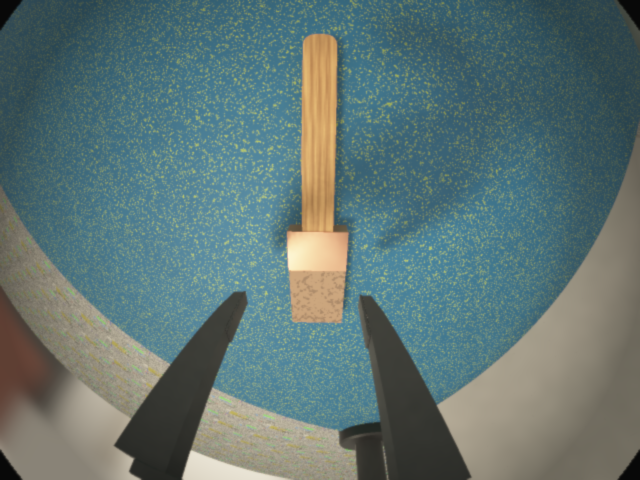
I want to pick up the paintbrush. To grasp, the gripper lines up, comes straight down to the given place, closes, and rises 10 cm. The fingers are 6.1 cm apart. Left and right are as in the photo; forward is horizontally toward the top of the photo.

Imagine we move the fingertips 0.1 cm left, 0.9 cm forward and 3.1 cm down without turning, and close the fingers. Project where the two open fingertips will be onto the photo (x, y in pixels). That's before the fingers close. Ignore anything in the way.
[257, 257] and [352, 259]

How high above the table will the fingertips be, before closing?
0.9 cm

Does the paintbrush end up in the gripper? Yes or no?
Yes
